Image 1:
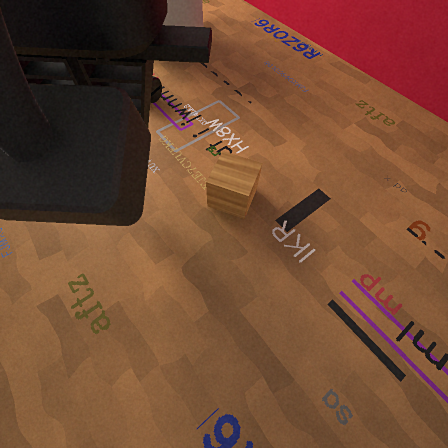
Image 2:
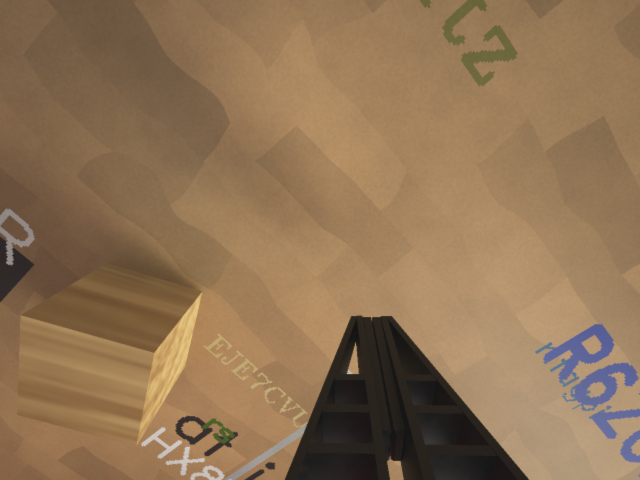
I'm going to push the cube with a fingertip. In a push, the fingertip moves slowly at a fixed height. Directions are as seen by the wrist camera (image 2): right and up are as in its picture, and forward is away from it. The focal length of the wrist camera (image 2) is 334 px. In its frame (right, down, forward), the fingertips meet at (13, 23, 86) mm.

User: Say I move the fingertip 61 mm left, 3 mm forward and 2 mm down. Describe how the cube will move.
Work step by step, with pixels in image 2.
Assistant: The push goes from (370, 327) to (139, 331).
In image 2, it goes mostly left.
The center of mass is at (120, 346). Projected to the push's height, it's at (112, 354).
The push's line passes above the center of mass.
Pushing left, above the center of mass, turns it counterclockwise.
Answer: It slides, and turns counterclockwise by about 25° (seen from above).
